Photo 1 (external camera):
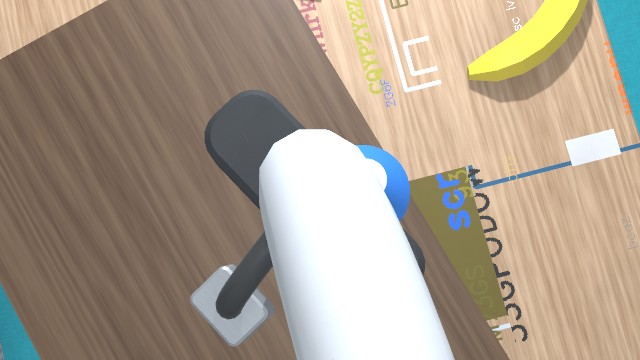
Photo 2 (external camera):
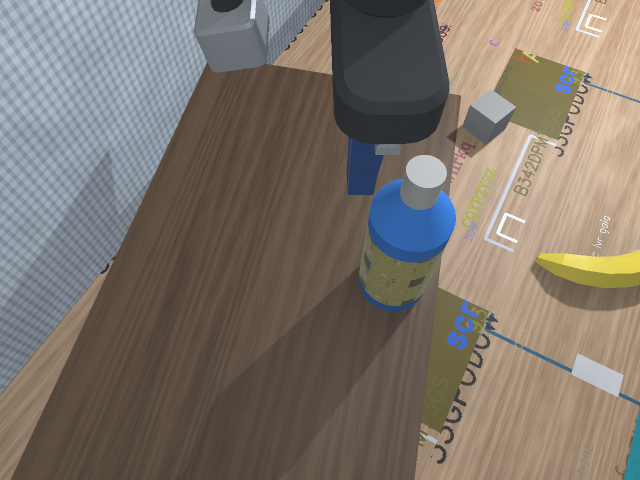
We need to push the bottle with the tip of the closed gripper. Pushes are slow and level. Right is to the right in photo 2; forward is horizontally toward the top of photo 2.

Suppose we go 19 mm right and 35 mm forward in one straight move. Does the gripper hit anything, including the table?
No.
